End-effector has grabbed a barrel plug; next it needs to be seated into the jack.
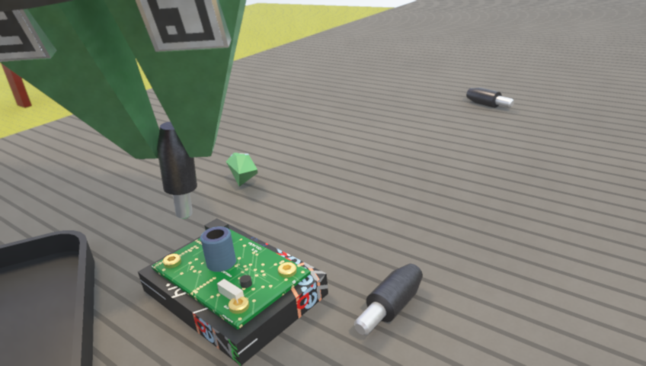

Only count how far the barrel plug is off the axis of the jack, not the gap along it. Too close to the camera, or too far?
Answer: Too far.
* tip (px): [184, 215]
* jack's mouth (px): [215, 234]
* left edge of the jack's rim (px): [206, 236]
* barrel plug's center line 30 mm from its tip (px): [172, 132]
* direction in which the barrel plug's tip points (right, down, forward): [-0.02, 0.88, 0.48]
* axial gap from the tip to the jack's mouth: 8 mm
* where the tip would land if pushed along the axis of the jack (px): [189, 235]
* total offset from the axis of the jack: 9 mm
